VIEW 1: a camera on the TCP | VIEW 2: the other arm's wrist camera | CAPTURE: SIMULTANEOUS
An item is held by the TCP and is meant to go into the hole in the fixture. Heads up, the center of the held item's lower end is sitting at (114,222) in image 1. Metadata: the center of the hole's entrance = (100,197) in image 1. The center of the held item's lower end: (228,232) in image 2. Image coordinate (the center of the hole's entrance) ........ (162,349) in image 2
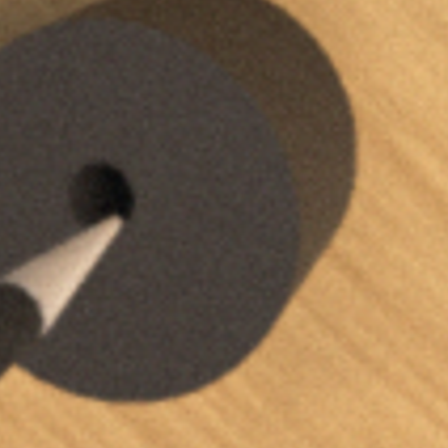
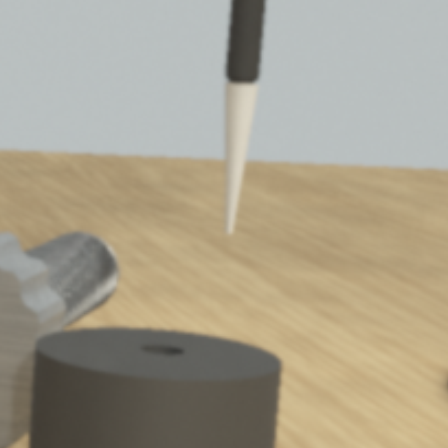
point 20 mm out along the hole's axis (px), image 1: (31,253)
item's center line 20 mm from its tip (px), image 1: (37,291)
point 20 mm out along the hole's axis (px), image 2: (170,234)
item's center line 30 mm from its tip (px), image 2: (243,55)
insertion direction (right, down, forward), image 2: [-0.06, 0.99, 0.12]
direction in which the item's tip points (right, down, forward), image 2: [-0.07, 0.99, 0.12]
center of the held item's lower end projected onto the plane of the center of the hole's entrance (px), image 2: (219,356)
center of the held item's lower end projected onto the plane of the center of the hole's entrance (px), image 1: (181,165)
